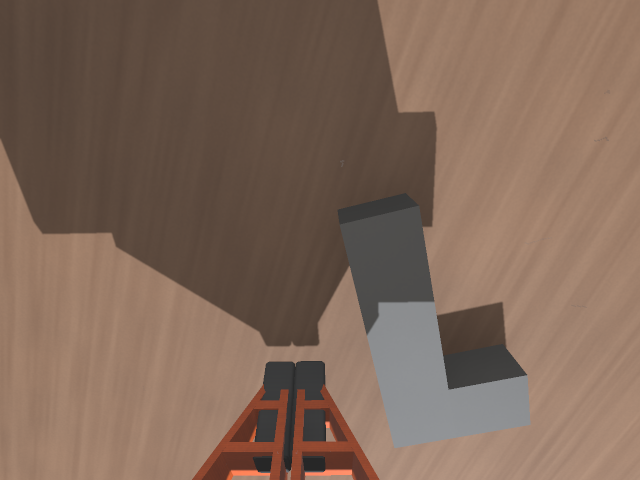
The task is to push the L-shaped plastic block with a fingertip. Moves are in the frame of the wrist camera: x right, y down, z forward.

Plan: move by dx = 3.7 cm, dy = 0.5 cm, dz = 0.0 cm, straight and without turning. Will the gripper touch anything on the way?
Yes

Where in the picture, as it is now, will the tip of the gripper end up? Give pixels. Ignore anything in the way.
(406, 385)
